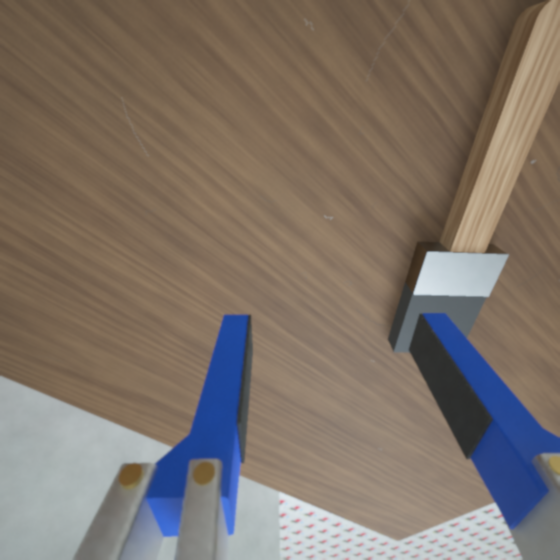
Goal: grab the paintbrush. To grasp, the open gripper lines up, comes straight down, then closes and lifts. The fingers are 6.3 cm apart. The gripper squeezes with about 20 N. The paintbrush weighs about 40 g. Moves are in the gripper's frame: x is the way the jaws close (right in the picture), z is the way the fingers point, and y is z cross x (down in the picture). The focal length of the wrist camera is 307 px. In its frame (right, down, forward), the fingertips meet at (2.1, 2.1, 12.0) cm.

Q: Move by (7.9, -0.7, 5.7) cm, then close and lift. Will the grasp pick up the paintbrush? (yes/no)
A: yes

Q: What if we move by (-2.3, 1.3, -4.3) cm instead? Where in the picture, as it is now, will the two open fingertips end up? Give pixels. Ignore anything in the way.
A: (166, 469) and (384, 465)
